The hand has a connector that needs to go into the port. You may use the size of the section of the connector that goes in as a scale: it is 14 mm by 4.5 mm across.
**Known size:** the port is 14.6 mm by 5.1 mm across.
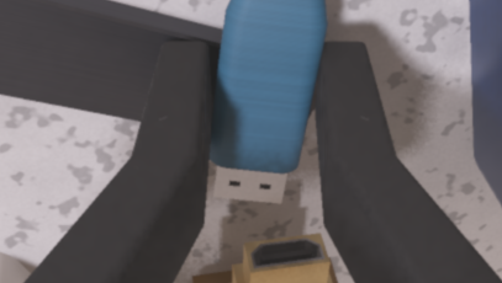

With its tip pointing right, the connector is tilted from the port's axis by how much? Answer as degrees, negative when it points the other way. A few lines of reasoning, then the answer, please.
Tip at [247, 193]
30 mm back along its center line: [267, 70]
If it were straight, that would be at [252, 81]
The difference has a component of 14.3 px right
At about 5.45 px/mm, that's 14.3 / 5.45 = 2.6 mm
Its tail end leans asin(2.6 / 30) = 5° that way, so its tip points left
So: -5
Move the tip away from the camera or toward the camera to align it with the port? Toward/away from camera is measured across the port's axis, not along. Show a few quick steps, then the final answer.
Tip at [247, 193], port at [286, 252]
Gap along the axis ≈ 16.2 mm
Pushed straight in, it lands at [245, 243]
Its miss has a component of 5.2 px away from the camera
Scale that way ≈ 3.68 px/mm
Offset = 5.2 / 3.68 = 1.4 mm
So: toward
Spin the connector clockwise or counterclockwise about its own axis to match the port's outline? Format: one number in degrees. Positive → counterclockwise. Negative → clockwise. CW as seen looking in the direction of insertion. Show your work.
Across its tip, its midline runs from [213, 190] to [280, 197]
Matched to the port, that would run from [213, 195] to [280, 192]
So it's rolled about 11° clockwise
So: 11
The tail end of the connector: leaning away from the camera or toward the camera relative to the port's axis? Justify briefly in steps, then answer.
If it were straight, the connector would be seen about 42° from end-on
It's seen about 50° from end-on
Its tail end leans 50 - 42 = 8° away from the camera, so its tip points toward the camera
So: away
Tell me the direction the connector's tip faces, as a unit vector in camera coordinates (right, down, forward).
[-0.14, 0.85, 0.50]
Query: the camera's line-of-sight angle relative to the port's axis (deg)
38°
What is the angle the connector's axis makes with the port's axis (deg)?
9°
